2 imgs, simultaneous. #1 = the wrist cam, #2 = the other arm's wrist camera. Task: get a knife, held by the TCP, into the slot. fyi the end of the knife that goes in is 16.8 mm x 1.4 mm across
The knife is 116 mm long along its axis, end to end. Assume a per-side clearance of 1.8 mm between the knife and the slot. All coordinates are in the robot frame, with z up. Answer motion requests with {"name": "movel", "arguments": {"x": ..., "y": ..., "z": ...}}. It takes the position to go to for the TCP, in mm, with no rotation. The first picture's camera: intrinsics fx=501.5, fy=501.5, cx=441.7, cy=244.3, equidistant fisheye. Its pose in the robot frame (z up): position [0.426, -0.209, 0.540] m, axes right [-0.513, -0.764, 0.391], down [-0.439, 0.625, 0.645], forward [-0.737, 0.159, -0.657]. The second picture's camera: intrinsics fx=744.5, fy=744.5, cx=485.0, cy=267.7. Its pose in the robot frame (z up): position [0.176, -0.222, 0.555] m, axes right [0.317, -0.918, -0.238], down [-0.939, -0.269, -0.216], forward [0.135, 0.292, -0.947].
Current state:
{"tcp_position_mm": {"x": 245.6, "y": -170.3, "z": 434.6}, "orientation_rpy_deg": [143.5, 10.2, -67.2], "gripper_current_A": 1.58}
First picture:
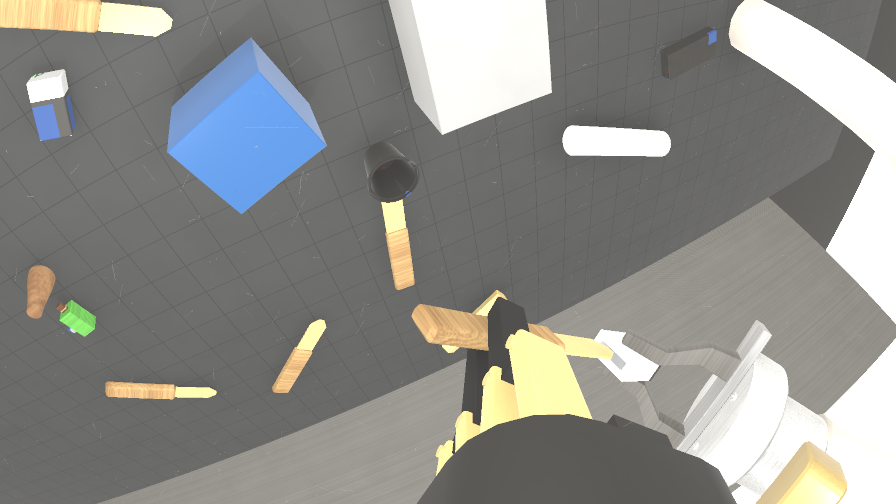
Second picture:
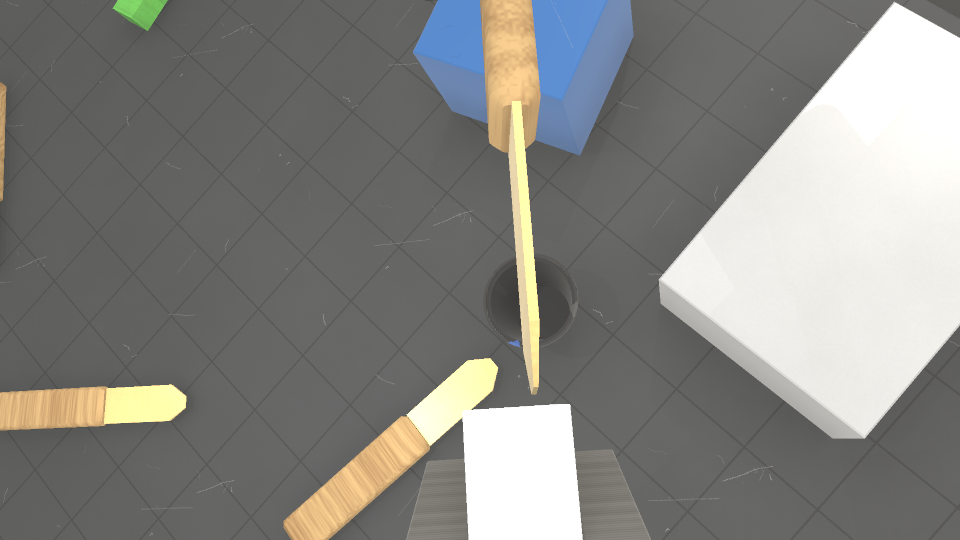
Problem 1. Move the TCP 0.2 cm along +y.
{"name": "movel", "arguments": {"x": 245.6, "y": -168.3, "z": 434.6}}
